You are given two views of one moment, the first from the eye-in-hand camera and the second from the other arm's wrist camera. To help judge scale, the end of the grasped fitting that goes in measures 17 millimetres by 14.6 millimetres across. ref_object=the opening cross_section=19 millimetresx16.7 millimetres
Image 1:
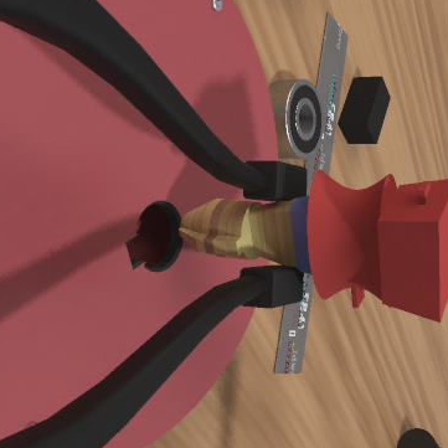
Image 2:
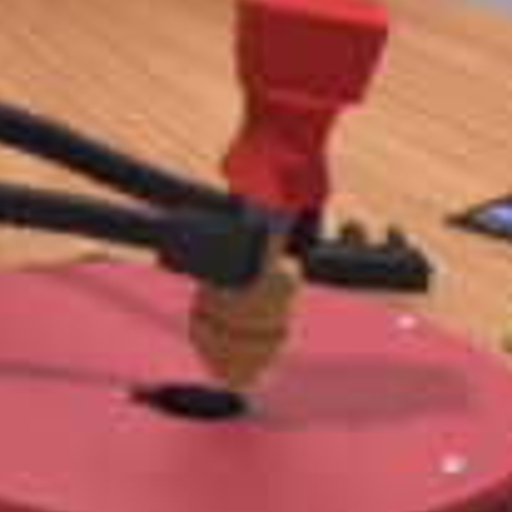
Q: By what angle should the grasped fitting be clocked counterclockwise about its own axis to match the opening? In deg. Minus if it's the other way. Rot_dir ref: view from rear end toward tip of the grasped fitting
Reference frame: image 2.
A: -2

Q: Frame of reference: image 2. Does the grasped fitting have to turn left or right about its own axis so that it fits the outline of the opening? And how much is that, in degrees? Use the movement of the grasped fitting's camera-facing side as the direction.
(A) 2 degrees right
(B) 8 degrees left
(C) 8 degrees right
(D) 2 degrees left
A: D

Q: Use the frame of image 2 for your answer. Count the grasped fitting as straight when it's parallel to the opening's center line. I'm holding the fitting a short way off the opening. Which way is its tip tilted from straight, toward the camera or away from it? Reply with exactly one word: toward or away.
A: away

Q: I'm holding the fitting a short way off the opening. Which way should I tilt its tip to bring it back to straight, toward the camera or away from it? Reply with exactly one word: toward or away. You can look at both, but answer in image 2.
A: toward

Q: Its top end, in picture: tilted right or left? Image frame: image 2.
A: right

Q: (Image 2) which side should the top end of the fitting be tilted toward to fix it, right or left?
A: left

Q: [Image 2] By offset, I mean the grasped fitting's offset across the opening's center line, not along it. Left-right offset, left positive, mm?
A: -6.2 mm

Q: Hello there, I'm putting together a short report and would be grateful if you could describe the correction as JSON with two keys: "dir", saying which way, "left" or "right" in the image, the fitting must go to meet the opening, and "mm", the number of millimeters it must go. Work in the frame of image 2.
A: {"dir": "left", "mm": 6.2}

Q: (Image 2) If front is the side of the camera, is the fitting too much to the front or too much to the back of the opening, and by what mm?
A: Too much to the back, 0.8 mm.
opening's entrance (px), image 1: (160, 236)
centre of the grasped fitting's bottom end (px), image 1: (187, 224)
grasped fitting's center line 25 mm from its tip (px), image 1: (276, 232)
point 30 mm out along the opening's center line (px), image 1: (261, 243)
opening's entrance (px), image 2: (196, 401)
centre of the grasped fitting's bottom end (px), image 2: (234, 380)
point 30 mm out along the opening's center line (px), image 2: (212, 234)
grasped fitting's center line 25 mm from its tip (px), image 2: (260, 246)
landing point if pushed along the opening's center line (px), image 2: (231, 402)
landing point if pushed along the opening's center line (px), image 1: (174, 224)

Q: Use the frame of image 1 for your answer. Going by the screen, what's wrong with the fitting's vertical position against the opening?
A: It's high

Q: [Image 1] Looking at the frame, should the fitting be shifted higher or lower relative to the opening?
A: Lower
